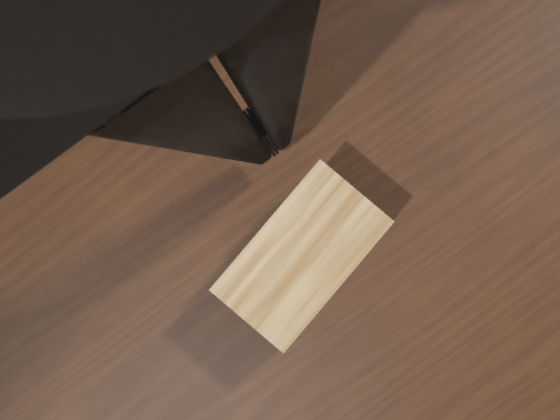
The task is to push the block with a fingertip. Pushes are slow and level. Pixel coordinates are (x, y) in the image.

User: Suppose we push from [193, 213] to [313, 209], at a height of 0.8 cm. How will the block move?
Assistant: It slides, and turns clockwise by about 25° (seen from above).

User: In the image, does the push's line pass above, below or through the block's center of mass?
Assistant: Above it

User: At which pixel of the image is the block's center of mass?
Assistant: [304, 256]

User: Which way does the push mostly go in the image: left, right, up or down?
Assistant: right
